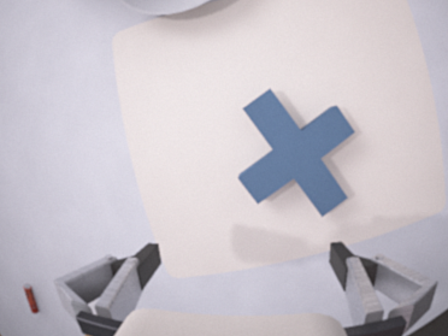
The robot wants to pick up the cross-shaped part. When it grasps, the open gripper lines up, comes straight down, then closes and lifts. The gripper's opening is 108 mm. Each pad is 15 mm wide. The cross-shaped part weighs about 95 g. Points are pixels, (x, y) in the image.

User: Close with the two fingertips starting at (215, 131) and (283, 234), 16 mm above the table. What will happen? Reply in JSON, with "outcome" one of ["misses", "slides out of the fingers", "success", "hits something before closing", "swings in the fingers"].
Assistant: {"outcome": "success"}
